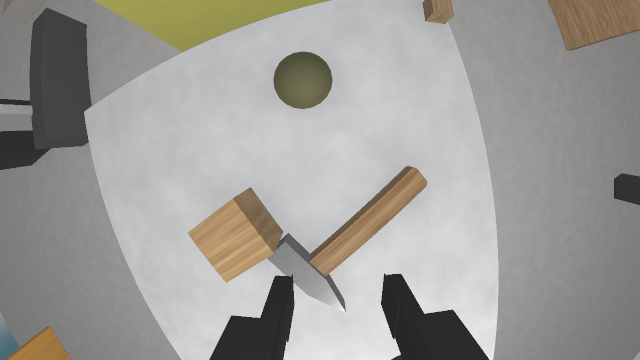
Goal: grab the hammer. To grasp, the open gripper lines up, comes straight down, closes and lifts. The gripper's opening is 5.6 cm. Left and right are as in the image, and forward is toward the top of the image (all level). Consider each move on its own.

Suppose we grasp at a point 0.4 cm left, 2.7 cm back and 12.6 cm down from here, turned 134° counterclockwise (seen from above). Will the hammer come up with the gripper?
Yes

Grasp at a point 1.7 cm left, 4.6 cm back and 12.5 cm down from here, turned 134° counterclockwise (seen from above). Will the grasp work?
No

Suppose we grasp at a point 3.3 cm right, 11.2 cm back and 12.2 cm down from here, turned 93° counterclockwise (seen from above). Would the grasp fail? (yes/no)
yes

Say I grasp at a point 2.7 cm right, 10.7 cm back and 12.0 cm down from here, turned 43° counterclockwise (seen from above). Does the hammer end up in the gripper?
No

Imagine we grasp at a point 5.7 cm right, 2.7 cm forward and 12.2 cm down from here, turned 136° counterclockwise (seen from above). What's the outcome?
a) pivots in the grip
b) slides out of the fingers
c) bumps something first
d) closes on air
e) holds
a

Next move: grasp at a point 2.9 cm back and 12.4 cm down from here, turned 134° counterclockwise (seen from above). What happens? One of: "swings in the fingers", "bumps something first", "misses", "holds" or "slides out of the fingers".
holds
